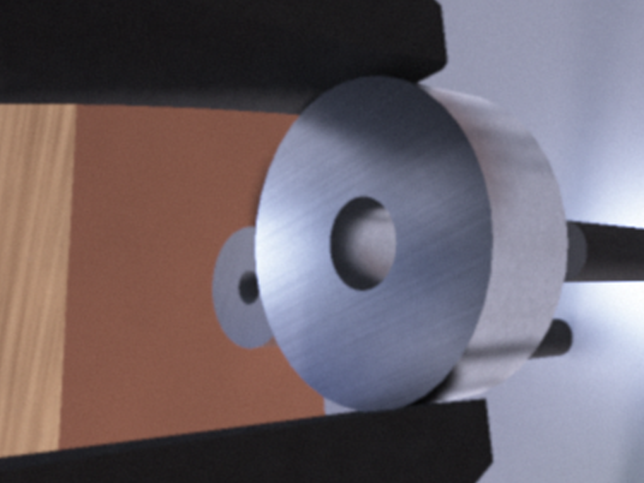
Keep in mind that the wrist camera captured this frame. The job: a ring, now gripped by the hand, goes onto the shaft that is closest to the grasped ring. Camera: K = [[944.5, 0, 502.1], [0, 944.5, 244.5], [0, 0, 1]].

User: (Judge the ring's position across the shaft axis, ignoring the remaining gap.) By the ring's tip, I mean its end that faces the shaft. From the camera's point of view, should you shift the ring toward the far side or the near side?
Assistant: The far side
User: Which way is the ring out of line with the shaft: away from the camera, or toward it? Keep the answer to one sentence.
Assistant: It is out of line toward the camera.
